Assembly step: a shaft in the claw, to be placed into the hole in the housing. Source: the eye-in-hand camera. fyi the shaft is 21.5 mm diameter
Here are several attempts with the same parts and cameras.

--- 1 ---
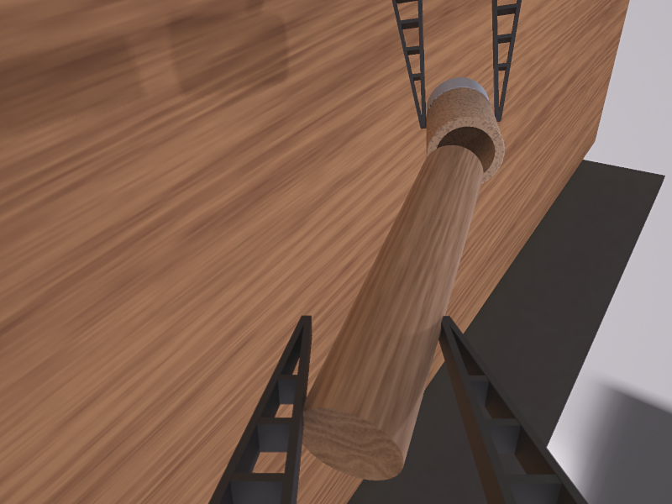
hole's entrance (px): (464, 154)
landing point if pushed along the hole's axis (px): (450, 155)

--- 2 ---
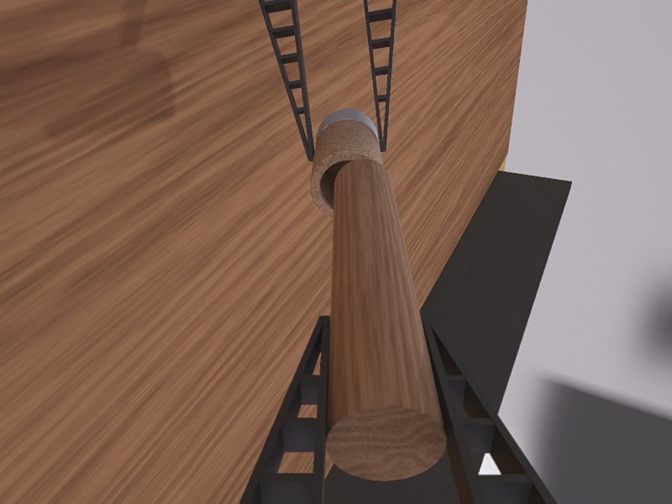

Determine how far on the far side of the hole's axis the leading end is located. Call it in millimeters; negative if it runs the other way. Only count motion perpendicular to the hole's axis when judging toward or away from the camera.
-1.5
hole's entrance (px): (348, 187)
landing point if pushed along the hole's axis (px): (362, 183)

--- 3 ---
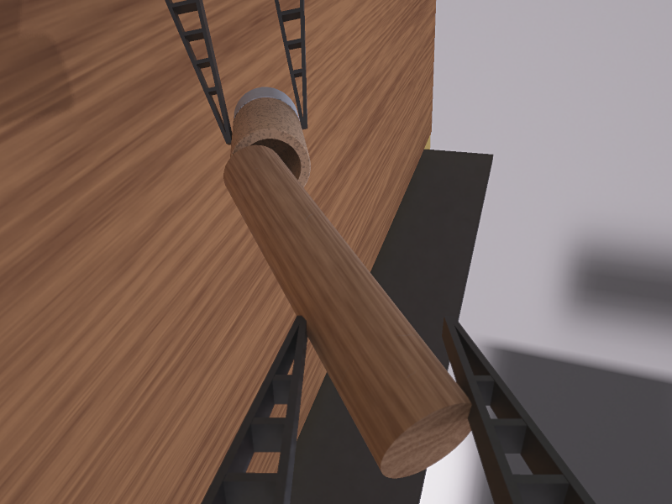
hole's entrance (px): (270, 168)
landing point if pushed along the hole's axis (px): (253, 168)

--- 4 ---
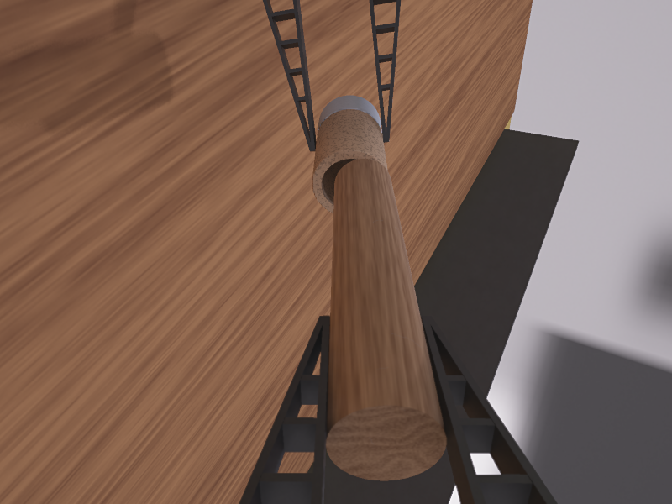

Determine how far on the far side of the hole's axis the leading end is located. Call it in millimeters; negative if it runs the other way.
-0.2
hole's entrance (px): (350, 185)
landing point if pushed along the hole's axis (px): (362, 184)

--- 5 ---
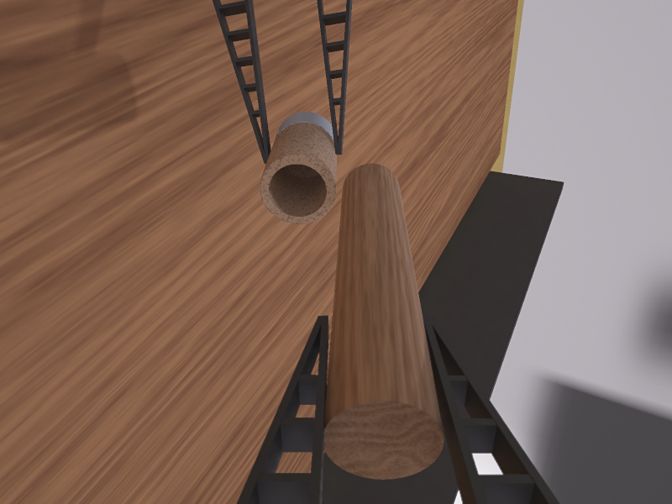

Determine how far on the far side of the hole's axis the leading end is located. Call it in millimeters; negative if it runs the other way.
-2.1
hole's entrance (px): (297, 191)
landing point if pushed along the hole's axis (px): (370, 188)

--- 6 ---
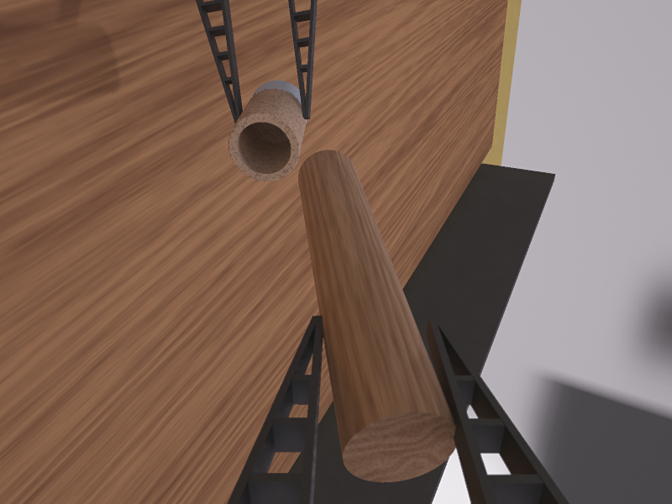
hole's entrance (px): (264, 148)
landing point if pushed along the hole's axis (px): (328, 154)

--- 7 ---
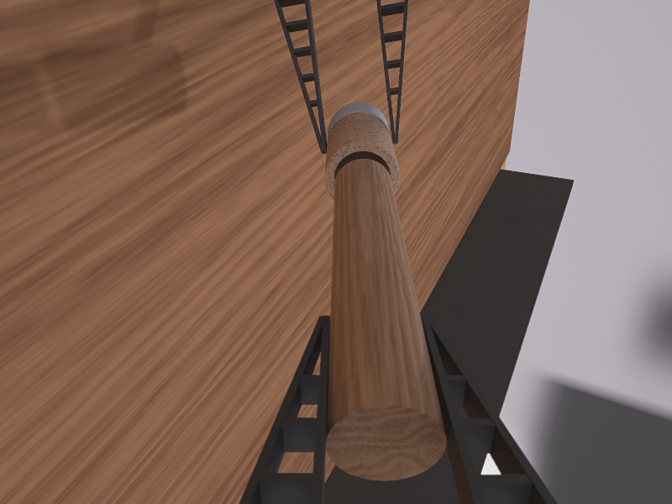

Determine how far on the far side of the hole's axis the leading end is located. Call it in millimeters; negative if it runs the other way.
0.0
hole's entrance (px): (362, 178)
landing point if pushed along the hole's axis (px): (362, 178)

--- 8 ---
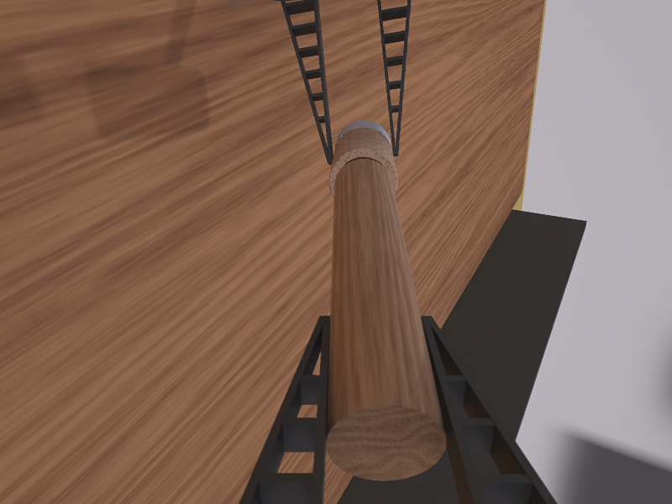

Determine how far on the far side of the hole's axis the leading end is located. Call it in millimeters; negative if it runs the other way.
-6.4
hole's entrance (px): (363, 182)
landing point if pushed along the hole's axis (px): (362, 167)
